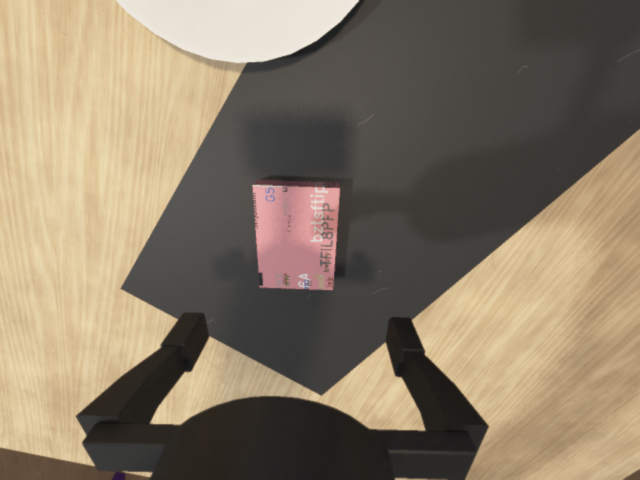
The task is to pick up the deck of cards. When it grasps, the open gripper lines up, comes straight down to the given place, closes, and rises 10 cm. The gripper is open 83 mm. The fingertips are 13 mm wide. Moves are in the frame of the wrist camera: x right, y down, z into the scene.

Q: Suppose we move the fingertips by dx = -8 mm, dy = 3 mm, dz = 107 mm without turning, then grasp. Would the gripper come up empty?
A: Yes.
